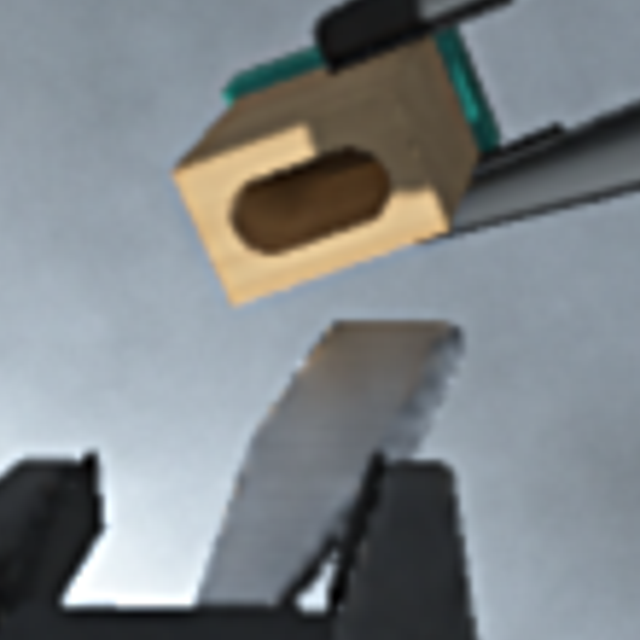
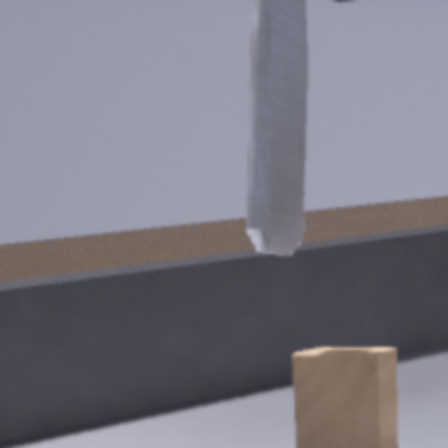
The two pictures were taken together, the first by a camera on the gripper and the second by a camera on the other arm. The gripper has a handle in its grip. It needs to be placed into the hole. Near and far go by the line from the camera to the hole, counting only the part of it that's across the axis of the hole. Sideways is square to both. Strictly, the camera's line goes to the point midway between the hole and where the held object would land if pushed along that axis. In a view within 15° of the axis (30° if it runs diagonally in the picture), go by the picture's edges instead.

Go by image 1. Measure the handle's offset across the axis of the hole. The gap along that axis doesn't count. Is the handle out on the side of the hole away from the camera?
Yes
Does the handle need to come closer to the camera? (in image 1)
Yes.
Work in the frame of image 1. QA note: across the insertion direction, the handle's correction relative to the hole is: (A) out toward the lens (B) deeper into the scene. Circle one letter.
A
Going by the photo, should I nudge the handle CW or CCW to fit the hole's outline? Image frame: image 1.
Nudge it 20.4° CCW.
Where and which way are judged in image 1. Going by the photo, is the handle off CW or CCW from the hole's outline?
It's off 20.4° CW.
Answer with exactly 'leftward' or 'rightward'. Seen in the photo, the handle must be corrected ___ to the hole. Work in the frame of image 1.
leftward
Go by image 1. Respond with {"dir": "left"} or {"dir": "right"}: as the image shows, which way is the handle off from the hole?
{"dir": "right"}
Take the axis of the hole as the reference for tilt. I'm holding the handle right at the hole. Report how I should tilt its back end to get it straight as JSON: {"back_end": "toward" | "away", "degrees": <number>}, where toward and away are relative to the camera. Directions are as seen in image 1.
{"back_end": "away", "degrees": 2.7}
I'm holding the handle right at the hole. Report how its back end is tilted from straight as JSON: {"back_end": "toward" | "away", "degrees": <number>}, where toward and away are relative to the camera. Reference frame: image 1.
{"back_end": "toward", "degrees": 2.7}
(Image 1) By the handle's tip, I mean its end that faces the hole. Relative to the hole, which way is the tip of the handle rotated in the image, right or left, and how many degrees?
Right, 2.7 degrees
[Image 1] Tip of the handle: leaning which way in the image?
Right
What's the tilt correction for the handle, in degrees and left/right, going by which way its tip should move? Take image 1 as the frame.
2.7° left
